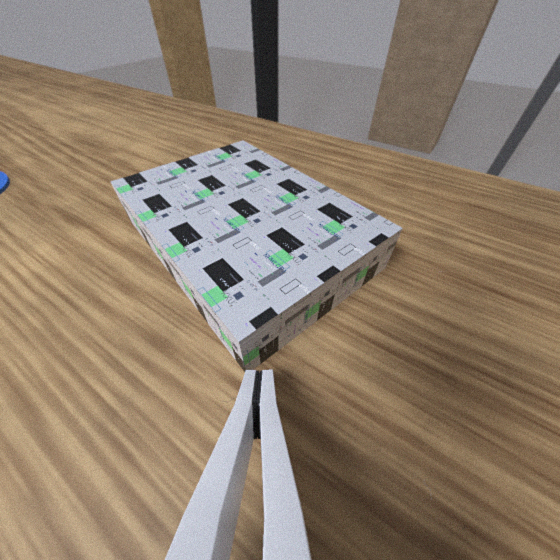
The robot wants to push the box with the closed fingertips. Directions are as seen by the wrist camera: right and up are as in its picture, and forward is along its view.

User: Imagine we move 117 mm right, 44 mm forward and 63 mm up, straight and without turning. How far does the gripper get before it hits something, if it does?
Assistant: All the way
